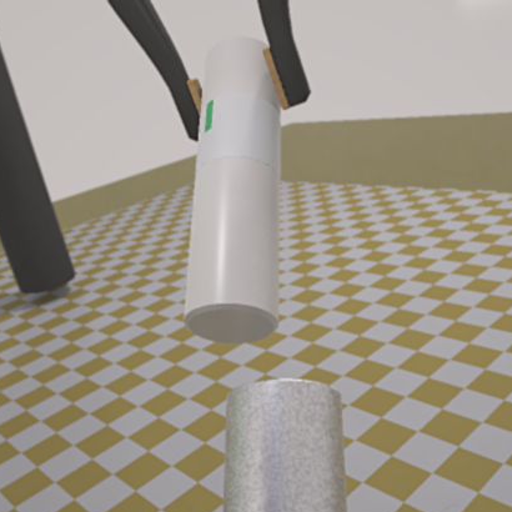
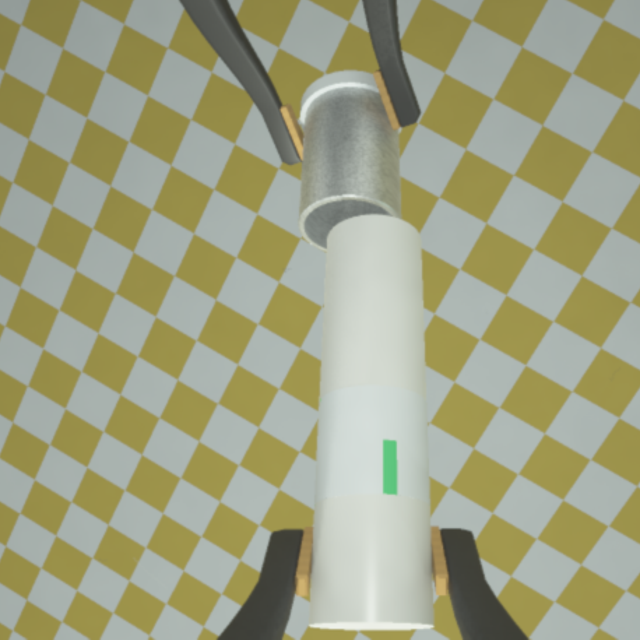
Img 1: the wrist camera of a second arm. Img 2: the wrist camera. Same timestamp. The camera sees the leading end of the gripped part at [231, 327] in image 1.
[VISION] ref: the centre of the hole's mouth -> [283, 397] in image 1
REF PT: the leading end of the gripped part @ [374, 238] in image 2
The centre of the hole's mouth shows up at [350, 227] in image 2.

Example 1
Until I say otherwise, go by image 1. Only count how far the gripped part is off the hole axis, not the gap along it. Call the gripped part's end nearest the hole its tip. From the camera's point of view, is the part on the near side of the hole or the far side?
The near side.

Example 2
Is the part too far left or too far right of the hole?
left

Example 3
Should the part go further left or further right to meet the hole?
right
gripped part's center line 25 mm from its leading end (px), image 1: [235, 243]
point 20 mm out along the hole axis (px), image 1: [283, 326]
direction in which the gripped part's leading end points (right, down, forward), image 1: [-0.01, 0.91, -0.42]
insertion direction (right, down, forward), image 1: [0.00, 0.91, -0.42]
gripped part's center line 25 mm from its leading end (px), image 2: [373, 326]
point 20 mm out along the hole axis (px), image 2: [349, 287]
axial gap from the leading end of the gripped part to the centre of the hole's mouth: 1.49 cm
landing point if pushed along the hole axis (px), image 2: [373, 193]
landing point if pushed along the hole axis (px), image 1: [229, 383]

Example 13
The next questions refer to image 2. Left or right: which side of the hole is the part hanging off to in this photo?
right

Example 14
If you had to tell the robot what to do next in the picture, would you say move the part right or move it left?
I'd say move it left.
